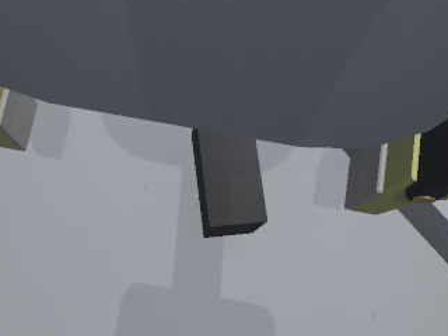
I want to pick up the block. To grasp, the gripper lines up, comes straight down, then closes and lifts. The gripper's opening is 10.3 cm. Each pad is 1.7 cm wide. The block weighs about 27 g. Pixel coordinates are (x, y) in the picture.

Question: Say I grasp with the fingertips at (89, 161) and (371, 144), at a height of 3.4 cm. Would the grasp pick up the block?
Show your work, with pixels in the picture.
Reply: Way in: clear.
Between the pads: nothing. They close 0.3 cm short of it.
Answer: No
